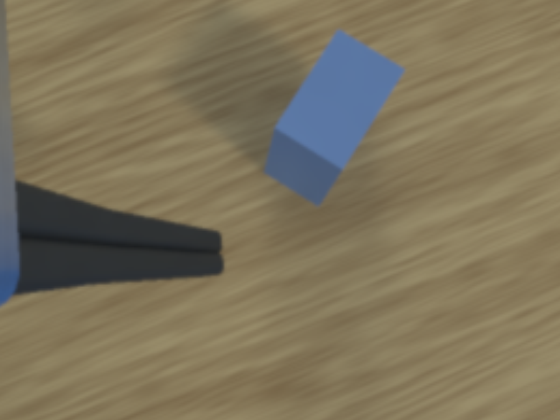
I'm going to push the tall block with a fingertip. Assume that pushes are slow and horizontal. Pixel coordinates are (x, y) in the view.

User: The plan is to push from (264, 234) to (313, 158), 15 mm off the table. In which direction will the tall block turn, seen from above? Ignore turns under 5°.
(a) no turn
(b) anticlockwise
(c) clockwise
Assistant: a
